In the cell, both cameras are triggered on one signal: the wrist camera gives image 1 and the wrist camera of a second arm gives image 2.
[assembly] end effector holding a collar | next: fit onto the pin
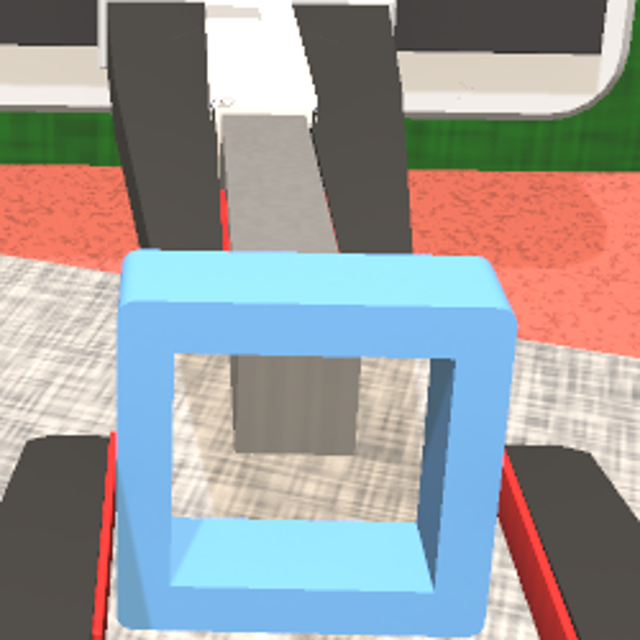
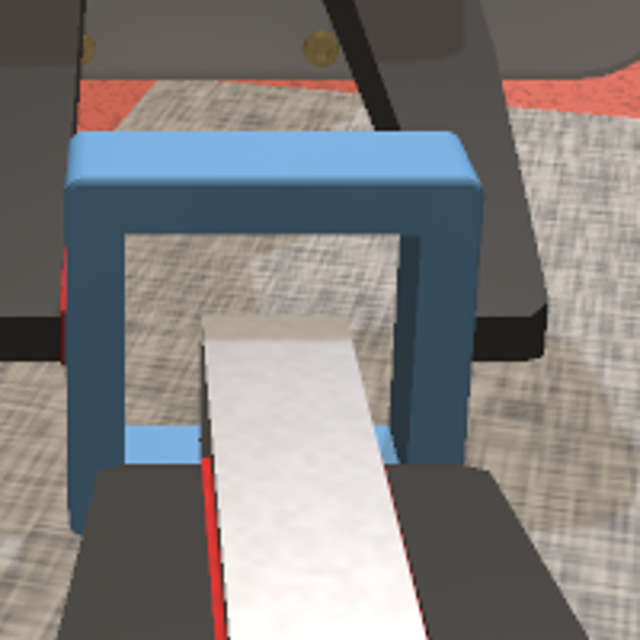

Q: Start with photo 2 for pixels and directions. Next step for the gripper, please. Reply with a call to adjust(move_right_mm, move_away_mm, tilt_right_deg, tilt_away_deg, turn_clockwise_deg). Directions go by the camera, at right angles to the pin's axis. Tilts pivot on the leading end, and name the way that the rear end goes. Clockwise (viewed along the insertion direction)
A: adjust(0.0, 0.0, 0, 0, 0)
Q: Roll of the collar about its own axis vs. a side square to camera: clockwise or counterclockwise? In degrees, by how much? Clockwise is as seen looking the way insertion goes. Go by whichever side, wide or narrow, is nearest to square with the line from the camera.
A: Counterclockwise, 9.4°
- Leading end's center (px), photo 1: (299, 413)
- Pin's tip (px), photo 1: (297, 402)
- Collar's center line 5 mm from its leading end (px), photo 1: (303, 446)
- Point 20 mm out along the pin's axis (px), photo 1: (318, 549)
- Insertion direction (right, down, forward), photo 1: [0.02, -0.34, 0.94]
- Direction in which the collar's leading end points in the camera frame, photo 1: [0.02, -0.34, 0.94]
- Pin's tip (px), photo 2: (271, 378)
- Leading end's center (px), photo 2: (269, 366)
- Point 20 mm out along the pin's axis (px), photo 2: (252, 256)
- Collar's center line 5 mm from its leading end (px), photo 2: (264, 333)
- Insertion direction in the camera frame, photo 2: [0.00, 0.34, -0.94]
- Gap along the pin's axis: 1.7 mm
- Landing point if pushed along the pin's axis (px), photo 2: (271, 378)
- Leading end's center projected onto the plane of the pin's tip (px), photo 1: (297, 402)
